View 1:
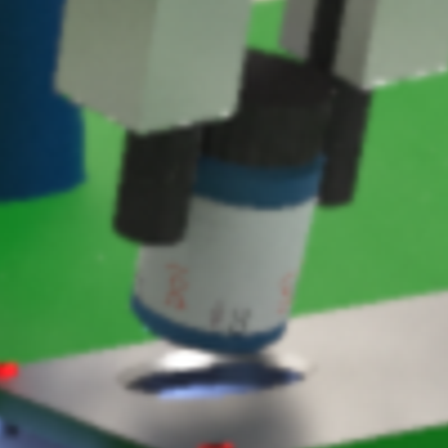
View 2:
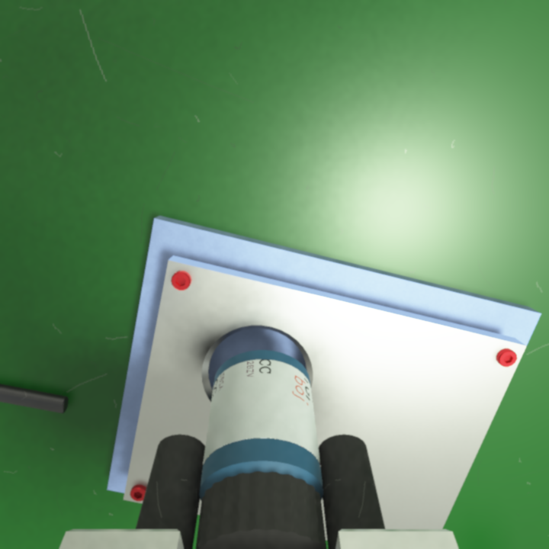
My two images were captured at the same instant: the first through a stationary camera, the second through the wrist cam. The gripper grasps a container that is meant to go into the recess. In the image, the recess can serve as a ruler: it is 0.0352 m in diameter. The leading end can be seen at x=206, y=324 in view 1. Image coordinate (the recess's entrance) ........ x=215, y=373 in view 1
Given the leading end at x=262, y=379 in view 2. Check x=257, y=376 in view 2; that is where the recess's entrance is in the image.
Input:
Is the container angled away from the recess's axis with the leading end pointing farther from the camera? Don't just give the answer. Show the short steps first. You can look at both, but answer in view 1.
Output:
If it were straight, the container would be seen about 78° from end-on
It's seen about 65° from end-on
Its tail end leans 78 - 65 = 13° closer to the camera, so its leading end points farther from the camera
Answer: yes

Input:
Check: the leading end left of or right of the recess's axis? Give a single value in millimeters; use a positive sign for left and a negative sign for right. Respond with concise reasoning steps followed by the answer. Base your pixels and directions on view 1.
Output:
Leading end at x=206, y=324, recess at x=215, y=373
Gap along the axis ≈ 8.8 mm
Pushed straight in, it lands at x=208, y=368
Its miss has a component of 6.9 px left
Scale that way ≈ 5.13 px/mm
Offset = 6.9 / 5.13 = 1.3 mm
Answer: 1.3

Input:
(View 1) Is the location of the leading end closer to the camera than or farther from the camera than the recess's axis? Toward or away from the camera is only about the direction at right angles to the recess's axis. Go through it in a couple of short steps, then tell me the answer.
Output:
View 1: leading end at x=206, y=324, recess at x=215, y=373
View 2: leading end at x=262, y=379, recess at x=257, y=376
Let g be the gap along the axis, d the offset away from view 1's camera, and s the offset to the right in view 1
s ≈ -1.4 mm
In view 1 it looks 9.6 mm out along the axis: 0.98 g + 0.22 d = 9.6
In view 2 it looks 0.8 mm out along the axis: 0.5 g - 0.67 d + 0.54 s = 0.8
Solving: g = 8.8 mm, d = 4.3 mm
Answer: farther

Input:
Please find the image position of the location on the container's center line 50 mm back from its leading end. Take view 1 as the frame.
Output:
x=256, y=83

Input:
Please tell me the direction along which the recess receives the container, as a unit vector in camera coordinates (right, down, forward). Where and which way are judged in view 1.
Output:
[0.08, 0.93, 0.35]

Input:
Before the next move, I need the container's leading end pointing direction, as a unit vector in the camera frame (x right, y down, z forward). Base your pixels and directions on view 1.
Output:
[-0.13, 0.81, 0.57]

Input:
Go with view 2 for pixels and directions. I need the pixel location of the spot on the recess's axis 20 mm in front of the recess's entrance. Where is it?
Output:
x=255, y=410

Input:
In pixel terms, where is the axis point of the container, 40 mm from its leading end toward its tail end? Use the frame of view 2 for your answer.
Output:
x=261, y=507

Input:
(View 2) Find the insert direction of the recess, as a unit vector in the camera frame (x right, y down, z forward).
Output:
[0.00, -0.27, 0.96]

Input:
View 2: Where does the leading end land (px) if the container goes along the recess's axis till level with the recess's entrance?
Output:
x=262, y=366

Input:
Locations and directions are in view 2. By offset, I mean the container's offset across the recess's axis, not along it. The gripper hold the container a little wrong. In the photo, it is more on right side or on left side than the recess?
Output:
Right side

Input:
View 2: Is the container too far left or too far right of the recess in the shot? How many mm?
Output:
Right, 1.7 mm
